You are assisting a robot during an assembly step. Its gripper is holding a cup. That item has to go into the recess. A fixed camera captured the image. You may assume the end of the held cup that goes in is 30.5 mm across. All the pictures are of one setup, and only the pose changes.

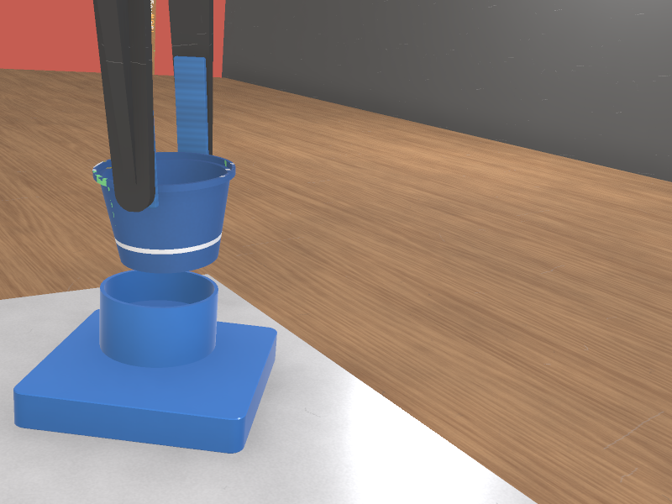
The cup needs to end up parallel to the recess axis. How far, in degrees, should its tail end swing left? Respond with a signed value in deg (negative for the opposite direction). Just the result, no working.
-4
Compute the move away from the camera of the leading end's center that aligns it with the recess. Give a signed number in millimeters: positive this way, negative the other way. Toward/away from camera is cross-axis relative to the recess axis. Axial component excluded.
4
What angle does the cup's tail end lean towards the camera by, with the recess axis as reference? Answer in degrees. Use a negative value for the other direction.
2

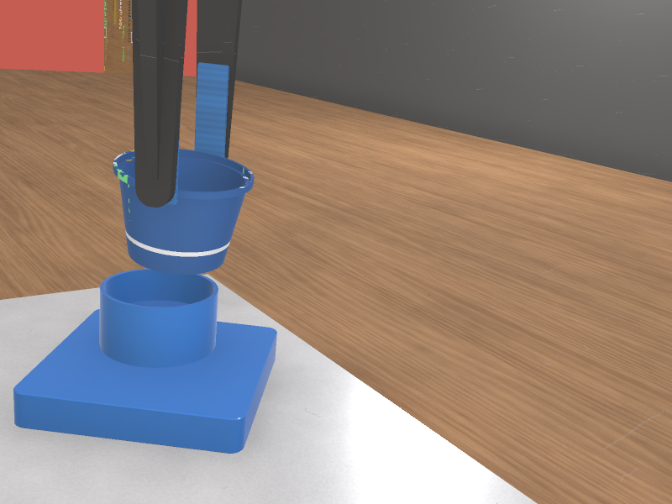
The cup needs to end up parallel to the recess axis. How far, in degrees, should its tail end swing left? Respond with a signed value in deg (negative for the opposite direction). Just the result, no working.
3
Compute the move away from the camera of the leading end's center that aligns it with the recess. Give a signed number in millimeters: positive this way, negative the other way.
2
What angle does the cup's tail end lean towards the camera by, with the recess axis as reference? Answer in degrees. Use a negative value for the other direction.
6

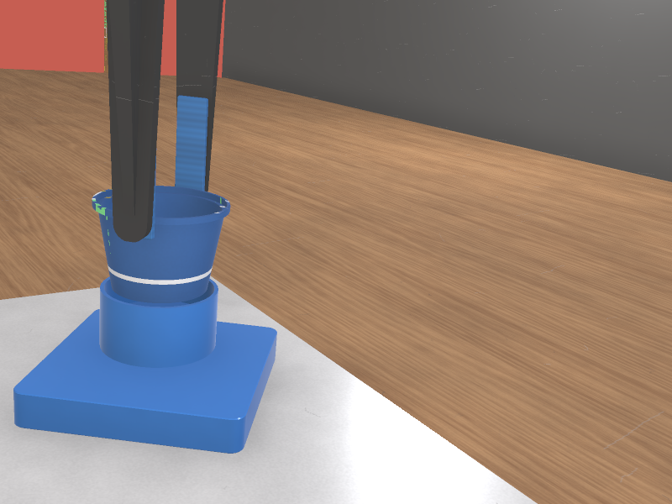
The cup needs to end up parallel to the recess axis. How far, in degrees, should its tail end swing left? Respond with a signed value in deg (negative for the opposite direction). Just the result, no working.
0
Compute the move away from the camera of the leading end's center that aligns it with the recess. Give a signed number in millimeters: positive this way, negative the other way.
0
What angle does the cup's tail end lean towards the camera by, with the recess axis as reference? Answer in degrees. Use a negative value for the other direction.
0

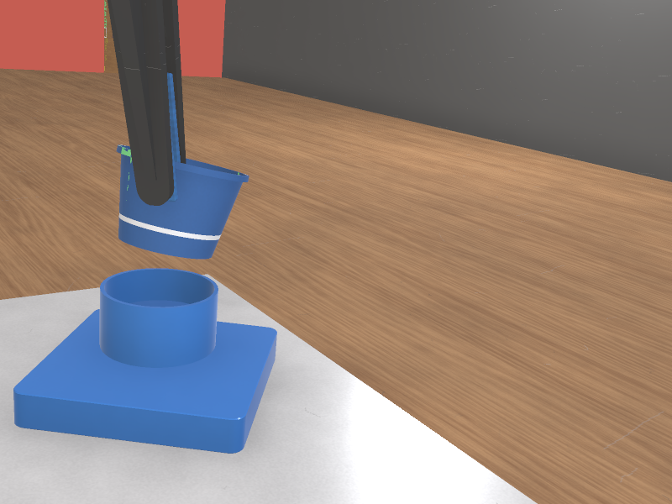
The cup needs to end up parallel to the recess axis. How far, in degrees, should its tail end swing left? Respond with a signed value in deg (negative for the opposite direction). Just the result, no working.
10
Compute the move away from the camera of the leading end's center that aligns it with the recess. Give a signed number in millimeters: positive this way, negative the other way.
-4
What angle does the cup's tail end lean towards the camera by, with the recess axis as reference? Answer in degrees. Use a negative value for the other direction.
-8

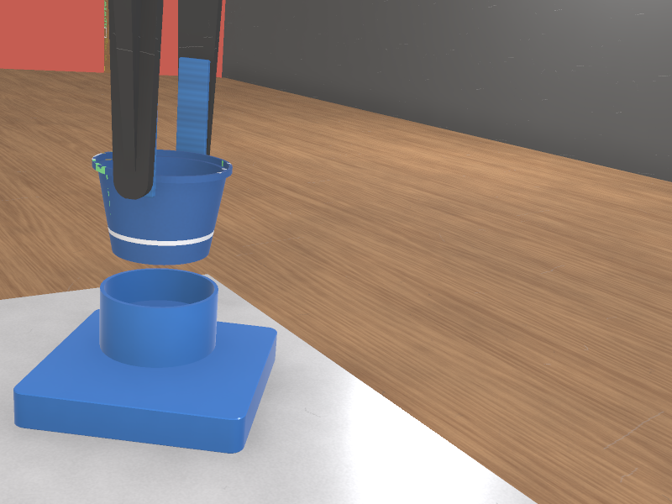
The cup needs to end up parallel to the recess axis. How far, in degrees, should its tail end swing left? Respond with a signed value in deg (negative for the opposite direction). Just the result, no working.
0
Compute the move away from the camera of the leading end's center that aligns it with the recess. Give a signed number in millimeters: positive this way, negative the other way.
0
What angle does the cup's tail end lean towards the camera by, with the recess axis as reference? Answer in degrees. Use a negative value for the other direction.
0

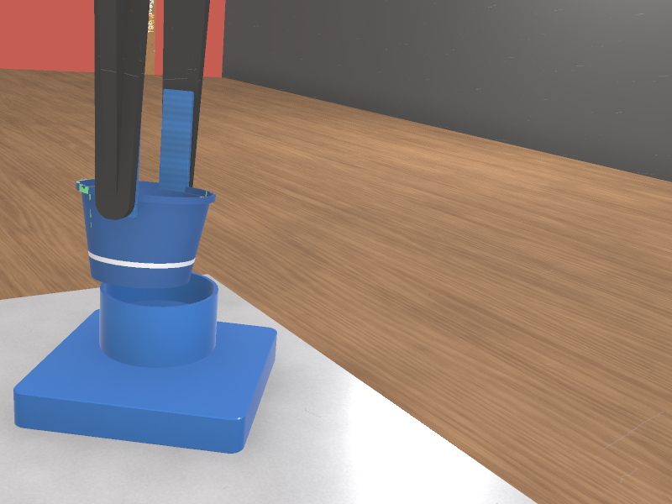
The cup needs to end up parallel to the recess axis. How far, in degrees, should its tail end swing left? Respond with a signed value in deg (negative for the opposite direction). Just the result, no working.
3
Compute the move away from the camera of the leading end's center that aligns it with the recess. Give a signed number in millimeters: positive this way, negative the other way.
3
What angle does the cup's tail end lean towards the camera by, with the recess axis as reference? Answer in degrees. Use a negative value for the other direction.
-7

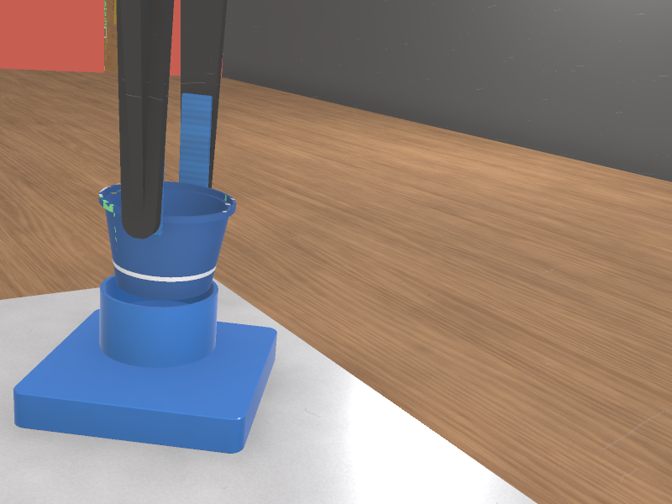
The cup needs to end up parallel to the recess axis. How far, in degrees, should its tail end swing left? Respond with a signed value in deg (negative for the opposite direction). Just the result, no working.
1
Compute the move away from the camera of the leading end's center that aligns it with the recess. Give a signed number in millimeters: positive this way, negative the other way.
-2
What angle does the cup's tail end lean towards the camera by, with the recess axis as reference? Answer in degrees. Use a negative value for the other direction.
1
